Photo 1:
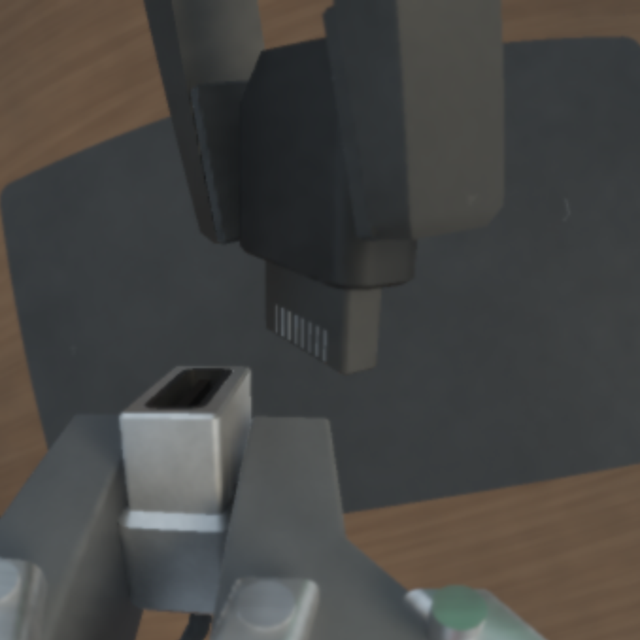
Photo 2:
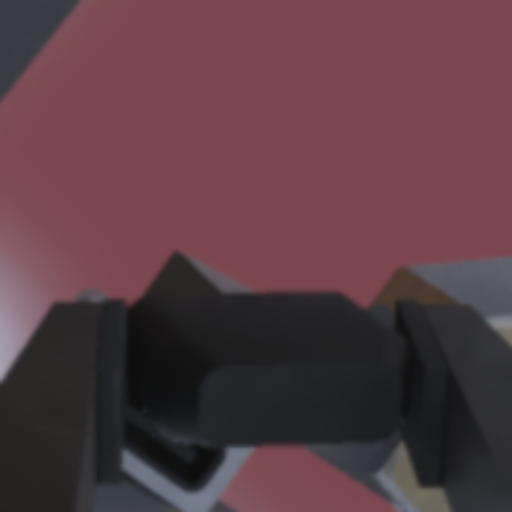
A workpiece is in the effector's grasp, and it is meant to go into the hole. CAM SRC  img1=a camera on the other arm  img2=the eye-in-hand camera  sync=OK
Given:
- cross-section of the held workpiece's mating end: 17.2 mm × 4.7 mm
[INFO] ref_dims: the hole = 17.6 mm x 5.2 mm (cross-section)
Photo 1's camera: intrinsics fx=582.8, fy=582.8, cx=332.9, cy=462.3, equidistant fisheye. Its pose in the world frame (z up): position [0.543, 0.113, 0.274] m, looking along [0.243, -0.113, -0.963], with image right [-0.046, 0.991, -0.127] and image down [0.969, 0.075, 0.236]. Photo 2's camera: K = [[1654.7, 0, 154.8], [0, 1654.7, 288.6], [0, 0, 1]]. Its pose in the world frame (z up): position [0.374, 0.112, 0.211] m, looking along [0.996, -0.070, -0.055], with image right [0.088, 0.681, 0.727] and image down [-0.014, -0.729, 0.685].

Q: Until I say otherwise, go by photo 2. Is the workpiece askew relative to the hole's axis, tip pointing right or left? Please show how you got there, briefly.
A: Tip at [218, 316]
30 mm back along its center line: [291, 393]
If it were straight, that would be at [234, 357]
The difference has a component of 57.0 px right
At about 11.51 px/mm, that's 57.0 / 11.51 = 5.0 mm
Its rear end leans asin(5.0 / 30) = 10° that way, so its tip points left
Final answer: Left
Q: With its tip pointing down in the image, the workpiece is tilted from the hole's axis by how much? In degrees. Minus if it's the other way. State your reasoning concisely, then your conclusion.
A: Tip at [218, 316]
30 mm back along its center line: [291, 393]
If it were straight, that would be at [234, 357]
The difference has a component of 37.1 px down in the image
At about 11.4 px/mm, that's 37.1 / 11.4 = 3.3 mm
Its rear end leans asin(3.3 / 30) = 6° that way, so its tip points up in the image
Final answer: -6
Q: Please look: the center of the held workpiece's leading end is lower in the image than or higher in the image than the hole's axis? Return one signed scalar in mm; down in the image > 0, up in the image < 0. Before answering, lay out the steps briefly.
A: Tip at [218, 316], hole at [142, 423]
Gap along the axis ≈ 4.9 mm
Pushed straight in, it lands at [216, 311]
Its miss has a component of 112.2 px up in the image
Scale that way ≈ 9.18 px/mm
Offset = 112.2 / 9.18 = 12.2 mm
Final answer: -12.2
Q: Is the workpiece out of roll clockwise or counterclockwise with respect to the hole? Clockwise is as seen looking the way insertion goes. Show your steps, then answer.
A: Across its tip, its midline runs from [137, 318] to [298, 314]
Matched to the hole, that would run from [153, 271] to [282, 360]
So it's rolled about 35° counterclockwise
Final answer: Counterclockwise
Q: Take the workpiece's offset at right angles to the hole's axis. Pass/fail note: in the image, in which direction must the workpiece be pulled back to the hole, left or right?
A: Left
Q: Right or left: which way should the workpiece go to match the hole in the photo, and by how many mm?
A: Left, 8.0 mm
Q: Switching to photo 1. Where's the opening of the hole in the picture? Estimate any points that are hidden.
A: [192, 386]
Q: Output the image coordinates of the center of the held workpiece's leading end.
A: [316, 346]
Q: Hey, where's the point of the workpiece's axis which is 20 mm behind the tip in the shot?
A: [321, 171]
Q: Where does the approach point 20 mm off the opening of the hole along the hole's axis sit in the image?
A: [189, 215]
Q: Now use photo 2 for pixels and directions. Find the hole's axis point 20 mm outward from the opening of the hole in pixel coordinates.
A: [142, 461]
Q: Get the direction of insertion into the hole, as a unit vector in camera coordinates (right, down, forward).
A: [-0.01, -0.10, 0.99]
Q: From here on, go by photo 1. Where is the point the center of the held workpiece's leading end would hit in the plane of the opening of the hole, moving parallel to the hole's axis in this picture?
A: [315, 387]
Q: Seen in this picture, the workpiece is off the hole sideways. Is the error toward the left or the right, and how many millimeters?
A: Toward the right, 14.5 mm
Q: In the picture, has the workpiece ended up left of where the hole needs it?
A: No
